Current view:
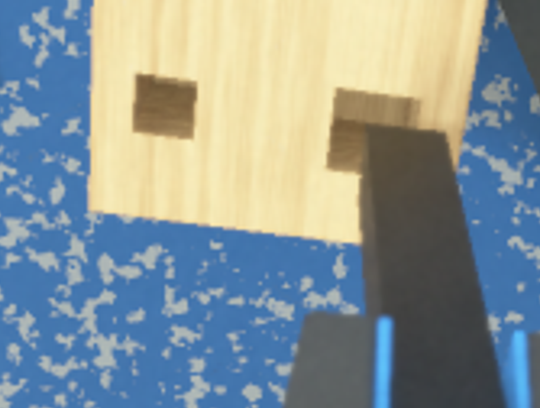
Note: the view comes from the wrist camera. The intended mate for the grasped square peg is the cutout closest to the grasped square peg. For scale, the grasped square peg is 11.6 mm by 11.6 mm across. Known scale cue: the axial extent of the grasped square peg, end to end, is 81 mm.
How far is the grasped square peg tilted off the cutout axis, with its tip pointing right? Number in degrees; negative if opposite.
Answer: -1
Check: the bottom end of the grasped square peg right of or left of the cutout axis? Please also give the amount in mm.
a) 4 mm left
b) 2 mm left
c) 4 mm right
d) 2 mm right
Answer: c
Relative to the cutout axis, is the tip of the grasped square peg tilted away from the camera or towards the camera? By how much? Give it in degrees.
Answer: towards, 2°
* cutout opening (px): (373, 135)
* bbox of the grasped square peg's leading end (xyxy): [357, 123, 446, 205]
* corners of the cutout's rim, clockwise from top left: (335, 87), (422, 99), (409, 180), (325, 170)
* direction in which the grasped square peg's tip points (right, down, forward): [-0.08, -0.57, 0.82]
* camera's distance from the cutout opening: 20.2 cm
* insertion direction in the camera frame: [-0.06, -0.54, 0.84]
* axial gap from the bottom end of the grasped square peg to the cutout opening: 11 mm
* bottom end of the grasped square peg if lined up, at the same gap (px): (374, 162)
